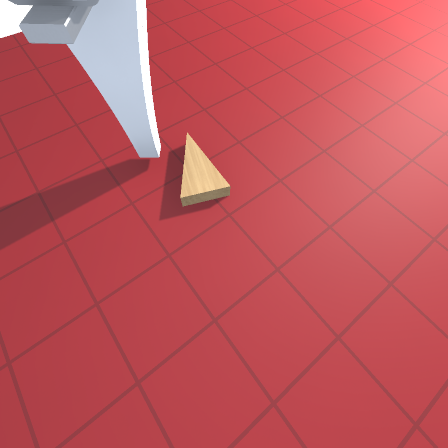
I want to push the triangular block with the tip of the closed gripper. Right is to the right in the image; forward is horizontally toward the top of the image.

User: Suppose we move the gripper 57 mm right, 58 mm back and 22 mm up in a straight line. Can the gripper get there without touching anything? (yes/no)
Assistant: yes
